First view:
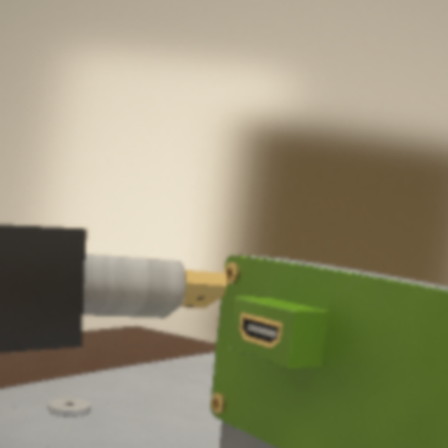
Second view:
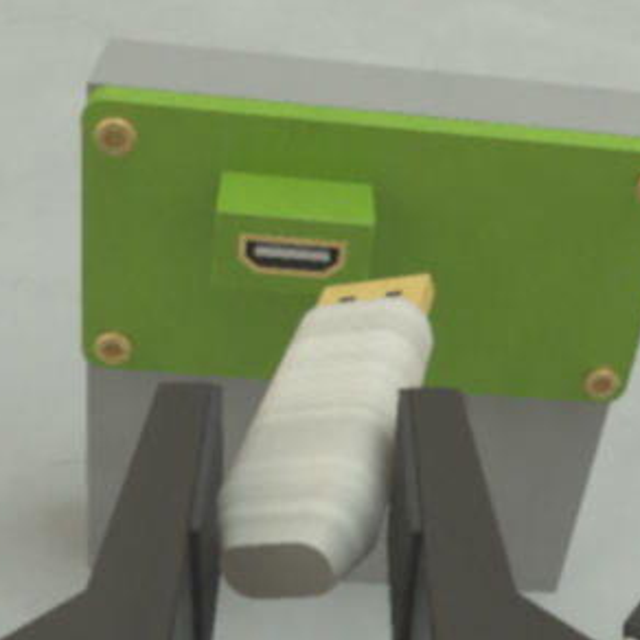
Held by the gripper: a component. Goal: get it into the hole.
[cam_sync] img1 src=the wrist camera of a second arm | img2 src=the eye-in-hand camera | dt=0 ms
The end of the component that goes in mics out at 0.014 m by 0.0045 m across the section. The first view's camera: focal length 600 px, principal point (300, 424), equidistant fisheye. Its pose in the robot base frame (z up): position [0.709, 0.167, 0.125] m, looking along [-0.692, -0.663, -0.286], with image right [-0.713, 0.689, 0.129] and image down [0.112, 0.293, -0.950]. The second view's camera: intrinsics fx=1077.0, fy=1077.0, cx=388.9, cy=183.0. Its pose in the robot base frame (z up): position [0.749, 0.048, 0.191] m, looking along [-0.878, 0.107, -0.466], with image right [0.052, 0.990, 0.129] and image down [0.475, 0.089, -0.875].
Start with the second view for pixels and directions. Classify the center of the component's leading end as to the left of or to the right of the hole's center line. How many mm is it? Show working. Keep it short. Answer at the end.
Tip at (381, 294), hole at (292, 256)
Gap along the axis ≈ 23.9 mm
Pushed straight in, it lands at (374, 203)
Its miss has a component of 82.8 px to the right
Scale that way ≈ 6.67 px/mm
Offset = 82.8 / 6.67 = 12.4 mm
So: Right, 12.4 mm
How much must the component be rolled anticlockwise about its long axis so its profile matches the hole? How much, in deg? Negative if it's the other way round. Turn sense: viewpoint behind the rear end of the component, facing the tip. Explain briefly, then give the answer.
Across its tip, its midline runs from (330, 301) to (433, 288)
Matched to the hole, that would run from (329, 283) to (434, 306)
So it's rolled about 22° anticlockwise
So: -22
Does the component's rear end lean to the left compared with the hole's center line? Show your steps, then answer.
Tip at (381, 294)
30 mm back along its center line: (324, 443)
If it were straight, that would be at (394, 457)
The difference has a component of 69.7 px to the left
At about 9.57 px/mm, that's 69.7 / 9.57 = 7.3 mm
Its rear end leans asin(7.3 / 30) = 14° that way, so its tip points to the right
So: Yes
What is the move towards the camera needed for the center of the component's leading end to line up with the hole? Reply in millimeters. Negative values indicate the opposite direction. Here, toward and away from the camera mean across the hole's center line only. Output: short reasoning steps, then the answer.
The second view: tip at (381, 294), hole at (292, 256)
The first view: tip at (213, 293), hole at (259, 330)
Let g be the gap along the axis, d the offset away from the second view's camera, and s the offset to the right in the second view
s ≈ 12.4 mm
In the second view it looks 4.4 mm out along the axis: 0.53 g + 0.84 d - 0.06 s = 4.4
In the first view it looks 9.6 mm out along the axis: 0.76 g + 0.05 d - 0.65 s = 9.6
Solving: g = 23.8 mm, d = -8.9 mm
So: -8.9
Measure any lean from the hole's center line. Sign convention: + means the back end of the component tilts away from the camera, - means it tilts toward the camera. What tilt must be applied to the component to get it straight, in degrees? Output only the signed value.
+2
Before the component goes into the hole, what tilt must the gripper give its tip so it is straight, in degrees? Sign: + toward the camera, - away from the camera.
+2°
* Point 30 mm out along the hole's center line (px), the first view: (157, 332)
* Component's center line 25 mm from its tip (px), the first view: (97, 286)
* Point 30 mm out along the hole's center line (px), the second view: (285, 382)
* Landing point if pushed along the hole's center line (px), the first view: (295, 296)
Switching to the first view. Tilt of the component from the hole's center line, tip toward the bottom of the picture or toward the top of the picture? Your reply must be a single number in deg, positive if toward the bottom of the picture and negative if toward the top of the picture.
3
